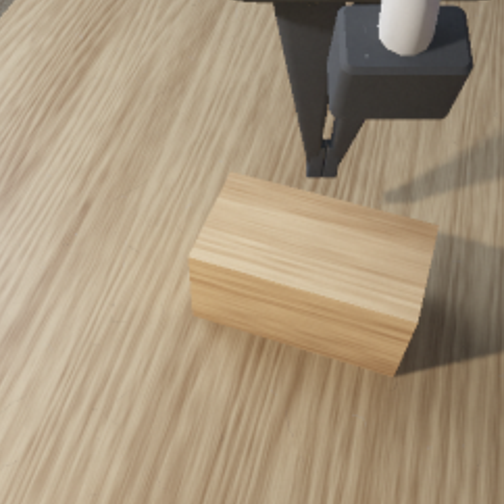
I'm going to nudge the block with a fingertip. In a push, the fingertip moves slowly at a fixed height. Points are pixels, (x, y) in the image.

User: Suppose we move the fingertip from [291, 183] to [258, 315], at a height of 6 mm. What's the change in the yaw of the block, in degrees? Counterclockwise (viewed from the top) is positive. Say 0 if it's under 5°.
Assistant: 46

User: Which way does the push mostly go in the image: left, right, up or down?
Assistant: down
